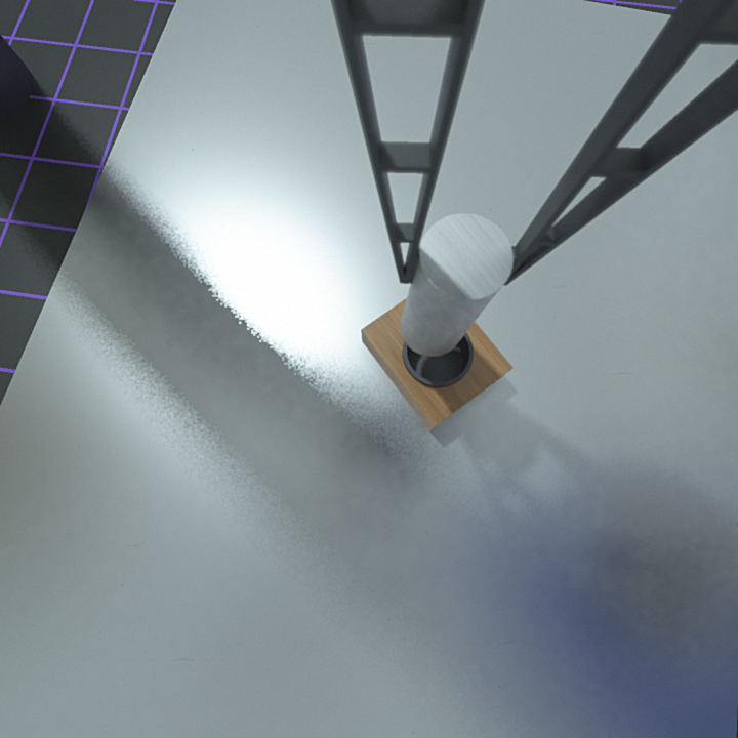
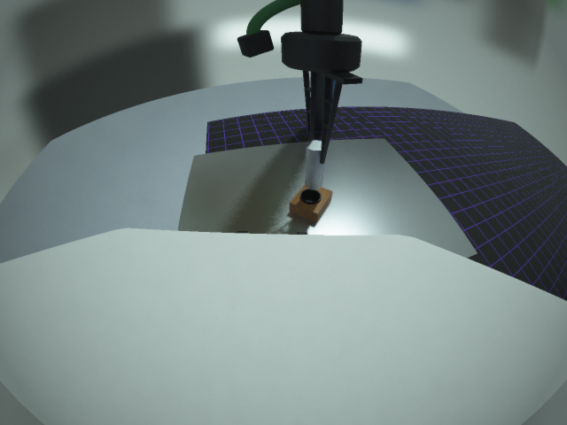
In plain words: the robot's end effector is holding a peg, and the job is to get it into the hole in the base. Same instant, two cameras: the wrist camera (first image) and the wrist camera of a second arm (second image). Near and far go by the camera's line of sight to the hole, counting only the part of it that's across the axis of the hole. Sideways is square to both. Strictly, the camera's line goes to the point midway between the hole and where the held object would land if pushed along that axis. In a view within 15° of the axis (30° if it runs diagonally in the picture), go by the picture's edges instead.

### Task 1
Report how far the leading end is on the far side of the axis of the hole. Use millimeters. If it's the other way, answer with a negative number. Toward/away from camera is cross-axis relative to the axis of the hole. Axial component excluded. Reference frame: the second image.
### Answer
7.7
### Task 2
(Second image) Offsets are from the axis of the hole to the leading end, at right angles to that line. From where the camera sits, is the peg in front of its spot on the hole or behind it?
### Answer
behind
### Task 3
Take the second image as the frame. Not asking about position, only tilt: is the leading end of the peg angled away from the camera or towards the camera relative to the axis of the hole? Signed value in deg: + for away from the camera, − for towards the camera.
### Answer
2
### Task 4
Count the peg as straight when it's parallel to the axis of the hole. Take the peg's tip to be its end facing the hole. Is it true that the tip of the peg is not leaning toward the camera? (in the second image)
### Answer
Yes
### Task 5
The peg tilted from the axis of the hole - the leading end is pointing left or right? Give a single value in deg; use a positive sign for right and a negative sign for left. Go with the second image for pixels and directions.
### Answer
1
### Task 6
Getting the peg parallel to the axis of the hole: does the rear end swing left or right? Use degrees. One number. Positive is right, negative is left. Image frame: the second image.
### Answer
1
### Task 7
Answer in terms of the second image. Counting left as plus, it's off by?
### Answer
-2.8 mm
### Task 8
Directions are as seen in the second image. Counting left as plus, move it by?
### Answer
2.8 mm
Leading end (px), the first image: (431, 326)
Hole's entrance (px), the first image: (438, 351)
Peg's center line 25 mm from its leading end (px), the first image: (441, 306)
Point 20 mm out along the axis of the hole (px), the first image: (445, 338)
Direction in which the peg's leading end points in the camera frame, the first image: [-0.01, 0.21, 0.98]
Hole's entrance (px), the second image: (310, 195)
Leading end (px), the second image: (313, 184)
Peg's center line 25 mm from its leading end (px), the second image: (314, 170)
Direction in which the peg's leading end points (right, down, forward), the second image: [0.03, 0.67, 0.74]
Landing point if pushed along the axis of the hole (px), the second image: (312, 192)
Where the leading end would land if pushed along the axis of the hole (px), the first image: (426, 338)
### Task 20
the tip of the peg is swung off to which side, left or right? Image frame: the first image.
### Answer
left
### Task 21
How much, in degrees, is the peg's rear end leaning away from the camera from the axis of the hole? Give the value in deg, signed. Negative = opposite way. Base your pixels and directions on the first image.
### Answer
-1
